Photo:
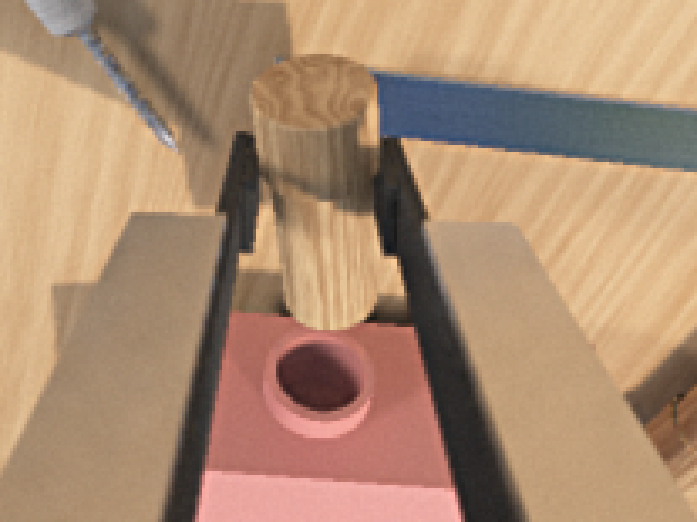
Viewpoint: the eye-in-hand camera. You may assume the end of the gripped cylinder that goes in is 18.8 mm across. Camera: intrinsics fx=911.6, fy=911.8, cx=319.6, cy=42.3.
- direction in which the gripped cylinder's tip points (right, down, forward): [0.07, 0.83, 0.56]
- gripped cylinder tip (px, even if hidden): (331, 296)
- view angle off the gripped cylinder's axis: 40°
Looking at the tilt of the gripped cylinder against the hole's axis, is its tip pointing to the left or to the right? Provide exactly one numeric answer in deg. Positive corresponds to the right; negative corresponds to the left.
11
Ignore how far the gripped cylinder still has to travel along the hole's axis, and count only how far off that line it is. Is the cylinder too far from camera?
Yes
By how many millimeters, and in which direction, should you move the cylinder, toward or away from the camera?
2.7 mm toward the camera
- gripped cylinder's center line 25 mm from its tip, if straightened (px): (349, 207)
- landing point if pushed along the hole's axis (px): (318, 360)
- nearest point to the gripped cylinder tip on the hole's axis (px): (333, 307)
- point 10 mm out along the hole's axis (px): (326, 342)
